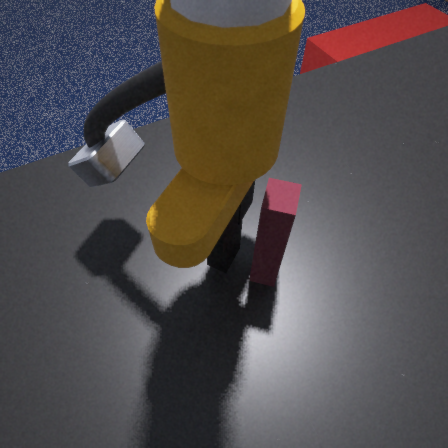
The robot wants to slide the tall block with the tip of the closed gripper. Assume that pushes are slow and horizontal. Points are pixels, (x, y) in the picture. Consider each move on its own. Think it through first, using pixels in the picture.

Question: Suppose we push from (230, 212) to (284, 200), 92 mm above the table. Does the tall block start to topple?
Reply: Center of mass: (271, 239)
The push is 92 mm up, and the edge of the base is 12 mm past the center of mass.
Tipping takes table friction over about 0.1, and most tables have more.
Answer: Yes.

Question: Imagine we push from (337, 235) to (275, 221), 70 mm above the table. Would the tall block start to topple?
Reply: Center of mass: (271, 239)
The push is 70 mm up, and the edge of the base is 10 mm past the center of mass.
Tipping takes table friction over about 0.1, and most tables have more.
Answer: Yes
